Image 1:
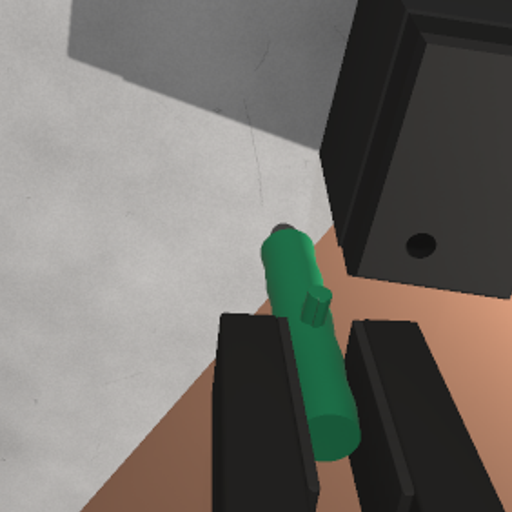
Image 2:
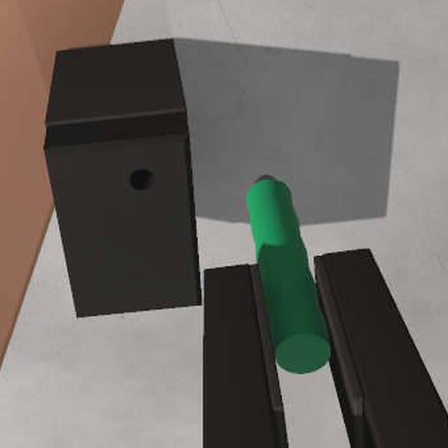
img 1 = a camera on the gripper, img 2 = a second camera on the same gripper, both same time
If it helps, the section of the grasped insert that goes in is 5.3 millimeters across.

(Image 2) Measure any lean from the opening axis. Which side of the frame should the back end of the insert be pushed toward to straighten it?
Right
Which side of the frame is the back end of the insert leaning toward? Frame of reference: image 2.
Left
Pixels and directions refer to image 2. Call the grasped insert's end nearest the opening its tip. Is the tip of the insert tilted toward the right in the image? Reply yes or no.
yes
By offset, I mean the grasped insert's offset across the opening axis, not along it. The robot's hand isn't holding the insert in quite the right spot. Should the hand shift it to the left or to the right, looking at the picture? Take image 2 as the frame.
It should shift it to the left.
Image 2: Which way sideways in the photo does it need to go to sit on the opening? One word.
left
